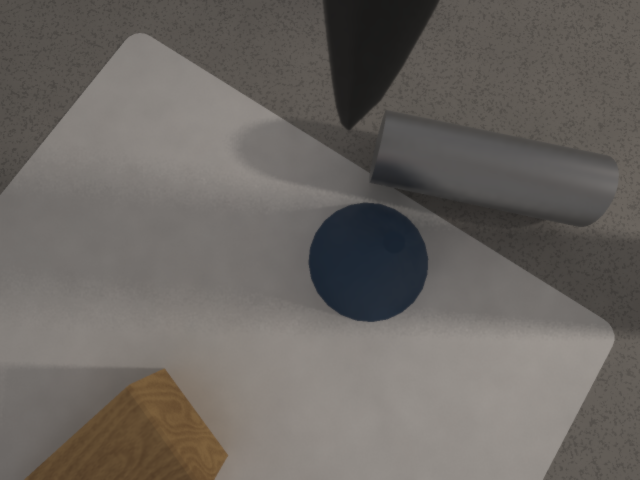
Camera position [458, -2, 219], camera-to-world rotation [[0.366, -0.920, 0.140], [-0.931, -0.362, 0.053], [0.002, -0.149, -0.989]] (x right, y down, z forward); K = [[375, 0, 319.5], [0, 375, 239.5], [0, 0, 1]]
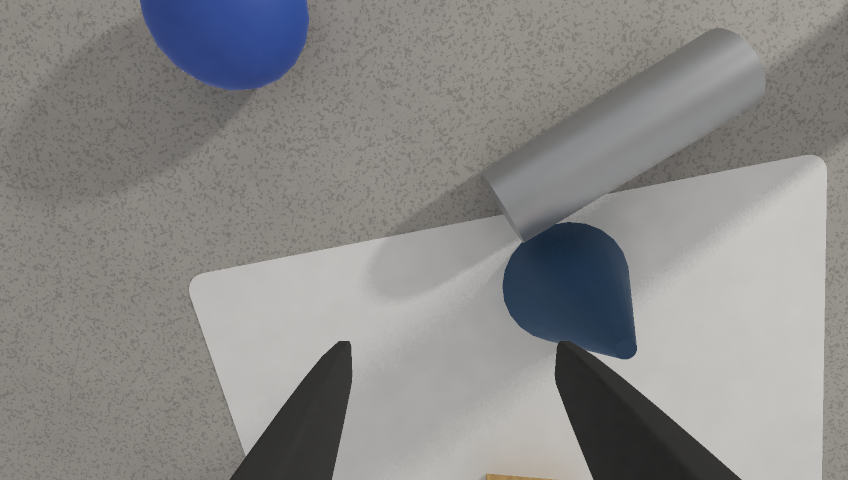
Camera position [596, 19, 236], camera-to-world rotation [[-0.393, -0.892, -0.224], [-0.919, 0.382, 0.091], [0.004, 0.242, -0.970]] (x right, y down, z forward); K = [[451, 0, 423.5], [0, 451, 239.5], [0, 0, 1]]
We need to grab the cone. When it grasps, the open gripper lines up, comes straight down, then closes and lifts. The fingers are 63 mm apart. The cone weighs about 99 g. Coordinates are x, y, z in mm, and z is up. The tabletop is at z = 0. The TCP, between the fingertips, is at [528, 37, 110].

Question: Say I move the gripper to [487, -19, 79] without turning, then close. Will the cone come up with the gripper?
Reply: No.

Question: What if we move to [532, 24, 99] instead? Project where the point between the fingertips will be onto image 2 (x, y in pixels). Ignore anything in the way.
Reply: [483, 319]

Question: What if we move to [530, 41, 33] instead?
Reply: [433, 280]

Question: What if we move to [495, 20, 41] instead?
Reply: [503, 333]

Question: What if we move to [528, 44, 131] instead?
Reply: [435, 409]
